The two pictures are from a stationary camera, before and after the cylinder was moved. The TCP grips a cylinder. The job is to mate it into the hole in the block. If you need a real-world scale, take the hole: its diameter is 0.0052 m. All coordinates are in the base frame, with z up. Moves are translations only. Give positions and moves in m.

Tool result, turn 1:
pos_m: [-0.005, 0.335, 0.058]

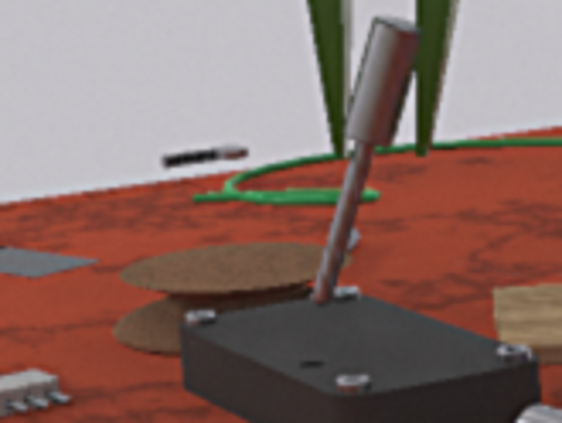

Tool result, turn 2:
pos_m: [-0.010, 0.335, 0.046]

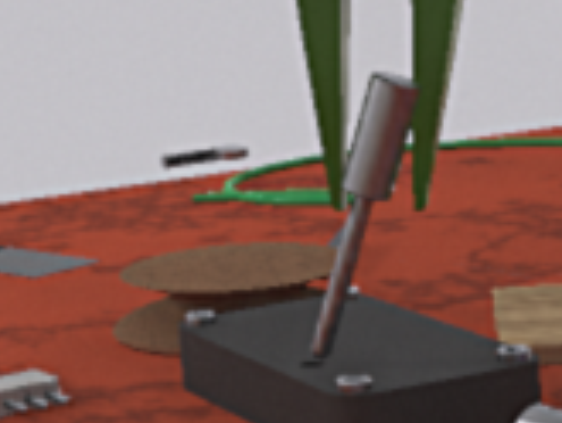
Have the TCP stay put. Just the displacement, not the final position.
[0.000, 0.000, 0.000]
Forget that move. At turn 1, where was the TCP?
[-0.005, 0.335, 0.058]
